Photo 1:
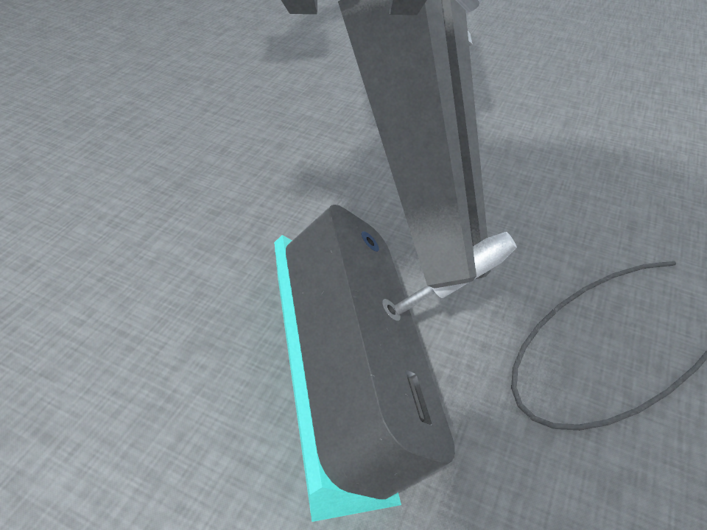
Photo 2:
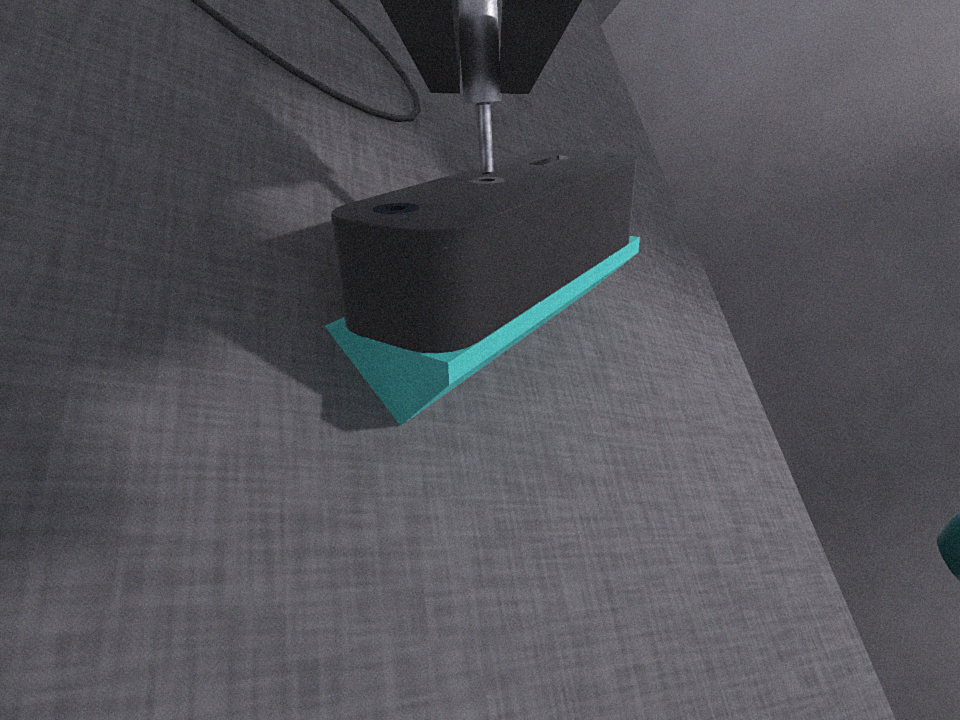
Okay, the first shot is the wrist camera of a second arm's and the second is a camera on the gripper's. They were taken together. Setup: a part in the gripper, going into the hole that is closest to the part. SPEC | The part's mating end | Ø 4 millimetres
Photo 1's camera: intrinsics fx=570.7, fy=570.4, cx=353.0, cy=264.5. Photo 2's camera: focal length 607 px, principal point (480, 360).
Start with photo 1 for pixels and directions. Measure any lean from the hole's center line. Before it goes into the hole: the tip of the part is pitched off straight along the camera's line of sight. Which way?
Toward the lens
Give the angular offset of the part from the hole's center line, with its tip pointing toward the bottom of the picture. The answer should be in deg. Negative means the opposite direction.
-4.7
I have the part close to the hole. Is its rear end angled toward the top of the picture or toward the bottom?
Bottom
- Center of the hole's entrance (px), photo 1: (391, 309)
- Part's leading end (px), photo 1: (396, 310)
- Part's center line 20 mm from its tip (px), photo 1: (440, 283)
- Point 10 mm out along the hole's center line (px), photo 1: (411, 294)
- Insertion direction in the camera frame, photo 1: [-0.70, 0.58, 0.41]
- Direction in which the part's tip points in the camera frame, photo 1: [-0.76, 0.52, 0.39]
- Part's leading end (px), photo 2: (486, 173)
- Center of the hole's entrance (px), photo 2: (486, 180)
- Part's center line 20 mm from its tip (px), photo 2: (482, 93)
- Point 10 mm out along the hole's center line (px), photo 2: (486, 141)
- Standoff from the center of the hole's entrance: 1.5 mm
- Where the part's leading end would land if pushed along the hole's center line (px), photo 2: (486, 179)
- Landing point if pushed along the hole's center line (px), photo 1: (393, 312)
